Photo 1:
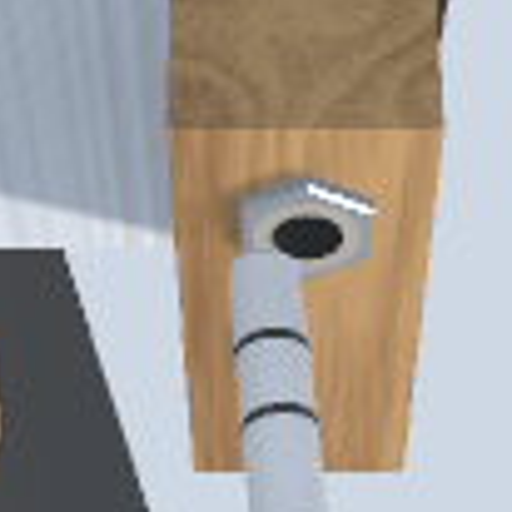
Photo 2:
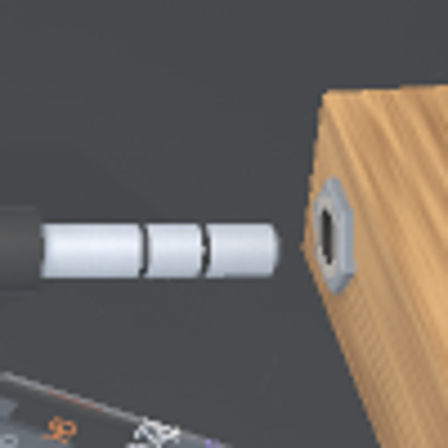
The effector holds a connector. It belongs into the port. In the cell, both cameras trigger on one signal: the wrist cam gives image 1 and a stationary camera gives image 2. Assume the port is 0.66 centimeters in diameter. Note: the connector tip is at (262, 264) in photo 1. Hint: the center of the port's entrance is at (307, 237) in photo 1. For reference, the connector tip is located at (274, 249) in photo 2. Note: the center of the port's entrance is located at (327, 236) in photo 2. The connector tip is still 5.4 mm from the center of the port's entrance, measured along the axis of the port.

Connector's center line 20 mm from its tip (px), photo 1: (283, 459)
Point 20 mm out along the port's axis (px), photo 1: (309, 424)
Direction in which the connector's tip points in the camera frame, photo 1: [-0.11, -0.88, 0.47]
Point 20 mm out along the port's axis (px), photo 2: (165, 247)
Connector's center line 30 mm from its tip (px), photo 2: (33, 250)
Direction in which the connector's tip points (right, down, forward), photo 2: [0.96, 0.05, 0.28]
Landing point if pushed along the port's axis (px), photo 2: (317, 246)
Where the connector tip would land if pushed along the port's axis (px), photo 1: (263, 215)
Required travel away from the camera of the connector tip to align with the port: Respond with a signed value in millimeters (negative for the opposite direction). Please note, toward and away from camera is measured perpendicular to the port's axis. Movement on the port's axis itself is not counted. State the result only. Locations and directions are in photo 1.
3.1
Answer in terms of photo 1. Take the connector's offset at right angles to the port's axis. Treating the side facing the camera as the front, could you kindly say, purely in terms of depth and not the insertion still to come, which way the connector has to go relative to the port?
Toward the back
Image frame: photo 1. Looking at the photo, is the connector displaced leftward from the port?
Yes
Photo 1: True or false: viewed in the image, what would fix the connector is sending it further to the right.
True
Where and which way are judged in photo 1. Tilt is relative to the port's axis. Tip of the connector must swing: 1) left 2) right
2
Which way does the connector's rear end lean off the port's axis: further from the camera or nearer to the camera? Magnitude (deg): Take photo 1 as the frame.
0°
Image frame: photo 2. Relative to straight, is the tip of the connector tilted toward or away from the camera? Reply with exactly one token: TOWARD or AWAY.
AWAY
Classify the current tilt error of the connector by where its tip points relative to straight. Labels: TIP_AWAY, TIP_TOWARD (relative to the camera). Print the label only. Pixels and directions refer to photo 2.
TIP_AWAY
